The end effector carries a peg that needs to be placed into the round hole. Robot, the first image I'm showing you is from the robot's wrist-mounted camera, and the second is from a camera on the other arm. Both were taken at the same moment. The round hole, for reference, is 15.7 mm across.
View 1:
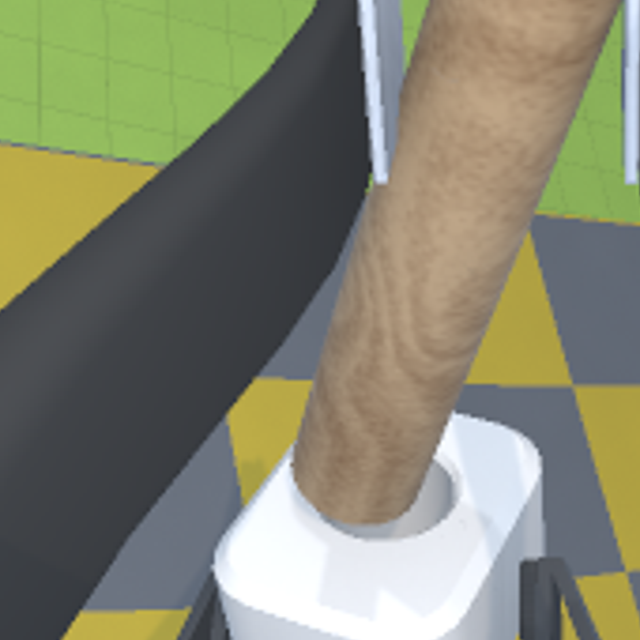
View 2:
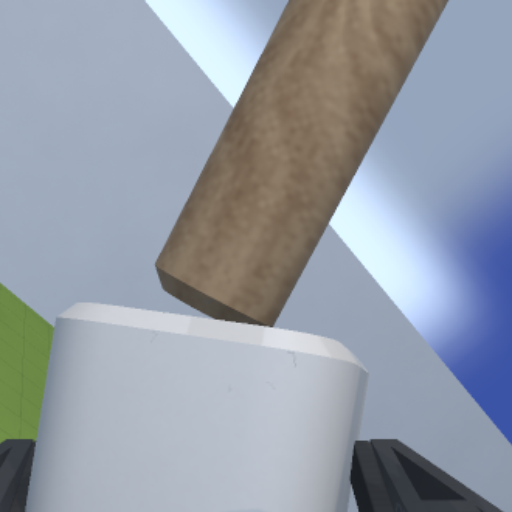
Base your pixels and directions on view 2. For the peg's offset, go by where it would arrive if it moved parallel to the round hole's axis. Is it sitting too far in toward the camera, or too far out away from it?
Too far in toward the camera

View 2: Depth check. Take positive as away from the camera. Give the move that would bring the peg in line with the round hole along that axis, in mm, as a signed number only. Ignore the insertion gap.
+1.4

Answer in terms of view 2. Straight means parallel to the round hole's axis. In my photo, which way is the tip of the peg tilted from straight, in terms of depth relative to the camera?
Away from the camera

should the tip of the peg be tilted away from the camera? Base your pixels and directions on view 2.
no

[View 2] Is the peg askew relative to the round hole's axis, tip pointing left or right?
Left

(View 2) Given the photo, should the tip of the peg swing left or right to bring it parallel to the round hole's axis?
Right
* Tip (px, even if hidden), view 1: (352, 480)
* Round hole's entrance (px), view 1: (386, 487)
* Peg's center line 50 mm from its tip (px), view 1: (462, 171)
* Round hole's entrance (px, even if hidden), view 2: (233, 334)
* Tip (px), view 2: (206, 311)
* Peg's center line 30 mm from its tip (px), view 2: (333, 66)
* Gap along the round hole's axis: 2.1 mm
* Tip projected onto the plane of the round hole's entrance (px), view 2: (203, 329)
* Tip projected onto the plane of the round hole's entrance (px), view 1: (354, 492)
